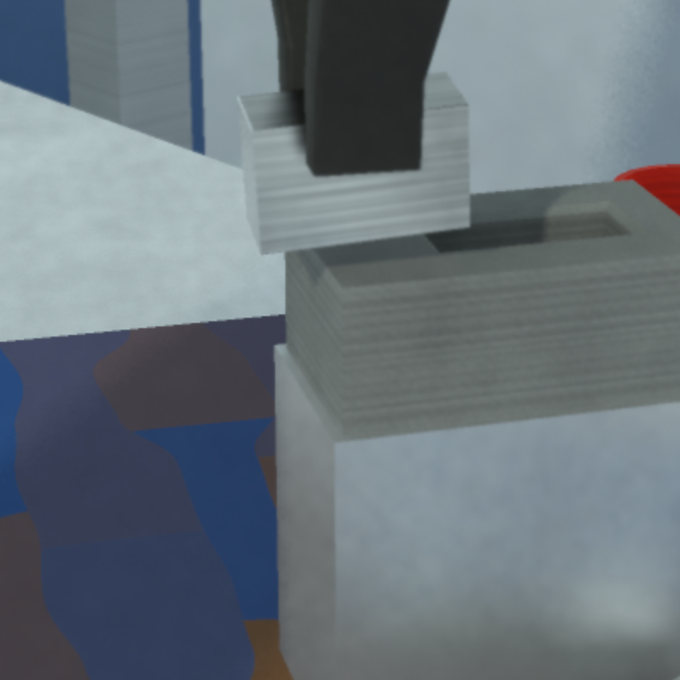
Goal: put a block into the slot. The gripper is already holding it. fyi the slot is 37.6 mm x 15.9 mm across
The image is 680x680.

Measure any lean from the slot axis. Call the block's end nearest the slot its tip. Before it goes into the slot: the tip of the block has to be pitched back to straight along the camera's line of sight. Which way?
Toward the lens
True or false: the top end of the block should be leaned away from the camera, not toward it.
True
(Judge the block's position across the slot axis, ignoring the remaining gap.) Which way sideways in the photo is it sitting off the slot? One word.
left
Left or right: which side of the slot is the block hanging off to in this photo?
left
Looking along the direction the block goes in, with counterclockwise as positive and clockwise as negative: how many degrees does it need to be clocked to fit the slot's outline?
3°
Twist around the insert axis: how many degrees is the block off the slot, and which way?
3°, clockwise
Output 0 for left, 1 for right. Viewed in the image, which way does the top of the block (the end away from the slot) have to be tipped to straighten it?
1
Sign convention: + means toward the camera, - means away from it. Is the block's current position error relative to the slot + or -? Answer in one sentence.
The error is +.
